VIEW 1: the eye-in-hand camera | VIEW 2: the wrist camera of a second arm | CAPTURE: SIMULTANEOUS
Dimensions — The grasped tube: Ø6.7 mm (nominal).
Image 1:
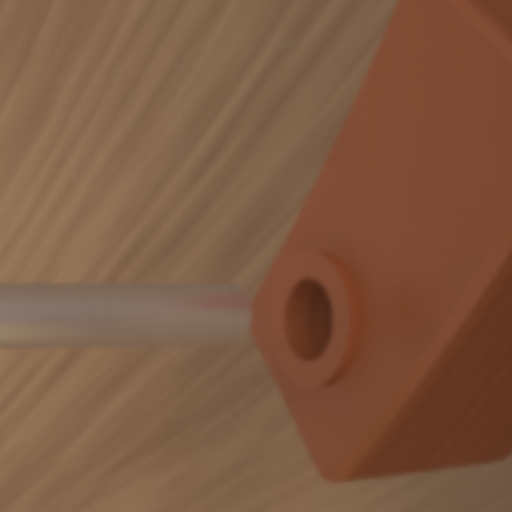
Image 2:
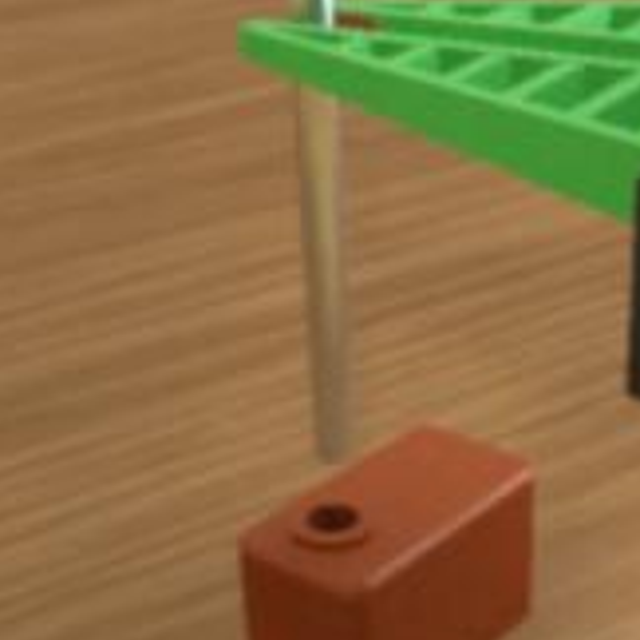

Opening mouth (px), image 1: (308, 319)
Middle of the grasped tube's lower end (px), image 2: (335, 454)
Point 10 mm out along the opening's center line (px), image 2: (329, 467)
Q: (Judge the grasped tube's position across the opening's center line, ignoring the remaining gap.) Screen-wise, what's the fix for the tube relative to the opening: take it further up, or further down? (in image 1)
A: Take it further down on the screen.
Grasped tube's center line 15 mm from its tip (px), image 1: (120, 315)
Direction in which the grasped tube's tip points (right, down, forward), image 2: [0.01, 0.85, 0.52]
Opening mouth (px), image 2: (332, 518)
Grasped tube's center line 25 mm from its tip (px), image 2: (328, 318)
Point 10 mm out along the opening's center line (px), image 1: (242, 320)
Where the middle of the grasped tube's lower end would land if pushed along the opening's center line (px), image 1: (314, 313)
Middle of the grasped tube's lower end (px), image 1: (234, 314)
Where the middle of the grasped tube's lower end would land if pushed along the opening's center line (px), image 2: (338, 515)
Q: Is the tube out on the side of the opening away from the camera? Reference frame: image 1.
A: No
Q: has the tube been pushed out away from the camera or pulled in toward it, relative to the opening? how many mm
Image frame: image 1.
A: pulled in toward the camera, 1.2 mm
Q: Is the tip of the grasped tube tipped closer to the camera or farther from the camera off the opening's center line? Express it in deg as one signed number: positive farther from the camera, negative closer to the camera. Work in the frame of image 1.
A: 0
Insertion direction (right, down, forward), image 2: [0.01, 0.85, 0.52]
